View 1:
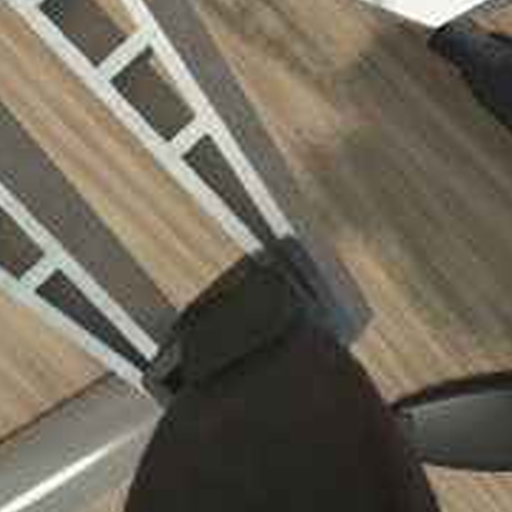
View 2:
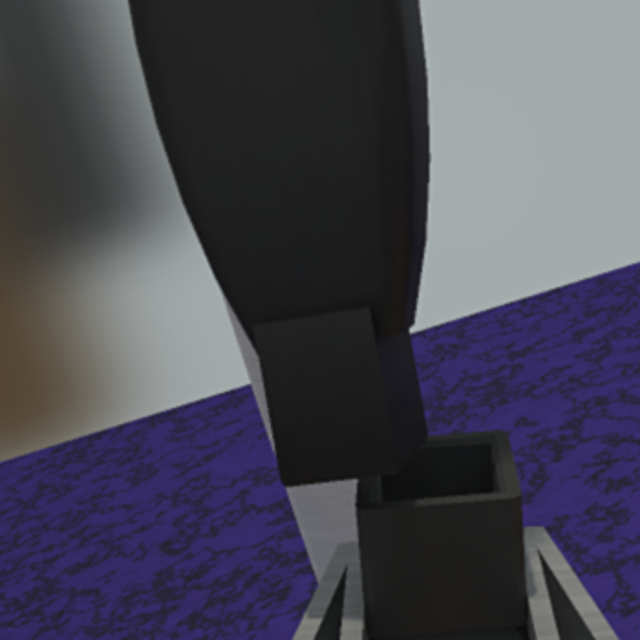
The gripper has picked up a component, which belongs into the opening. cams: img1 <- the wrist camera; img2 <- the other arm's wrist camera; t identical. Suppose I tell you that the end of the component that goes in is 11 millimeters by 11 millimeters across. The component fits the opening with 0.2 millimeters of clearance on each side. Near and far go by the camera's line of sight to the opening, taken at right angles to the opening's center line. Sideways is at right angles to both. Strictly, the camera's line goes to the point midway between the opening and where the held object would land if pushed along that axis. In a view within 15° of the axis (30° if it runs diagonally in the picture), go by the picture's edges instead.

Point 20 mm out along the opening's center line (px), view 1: x=197, y=469
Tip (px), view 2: x=358, y=463
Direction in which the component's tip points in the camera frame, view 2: [0.18, 0.98, -0.01]
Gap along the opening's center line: 3 mm
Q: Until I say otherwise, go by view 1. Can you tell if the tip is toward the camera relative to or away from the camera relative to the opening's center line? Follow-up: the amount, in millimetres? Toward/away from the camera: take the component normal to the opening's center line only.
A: 8 mm toward
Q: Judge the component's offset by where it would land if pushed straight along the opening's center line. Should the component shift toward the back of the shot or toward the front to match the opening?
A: Toward the back
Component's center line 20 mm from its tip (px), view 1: x=263, y=418
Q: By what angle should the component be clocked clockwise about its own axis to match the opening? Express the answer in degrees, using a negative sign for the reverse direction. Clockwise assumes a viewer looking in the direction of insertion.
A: -14
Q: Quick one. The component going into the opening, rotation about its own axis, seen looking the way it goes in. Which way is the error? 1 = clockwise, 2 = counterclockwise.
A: 1
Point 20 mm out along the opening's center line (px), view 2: x=422, y=267
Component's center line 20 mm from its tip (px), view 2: x=320, y=250
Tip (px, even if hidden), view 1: x=254, y=328
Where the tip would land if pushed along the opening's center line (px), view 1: x=259, y=319
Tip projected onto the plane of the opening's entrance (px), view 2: x=361, y=492
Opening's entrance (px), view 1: x=236, y=388
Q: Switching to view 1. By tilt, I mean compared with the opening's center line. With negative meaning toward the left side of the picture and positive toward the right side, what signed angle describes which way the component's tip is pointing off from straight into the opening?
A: -12°
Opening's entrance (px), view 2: x=436, y=467
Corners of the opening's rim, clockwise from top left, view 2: x=378, y=447, x=490, y=437, x=500, y=489, x=375, y=499
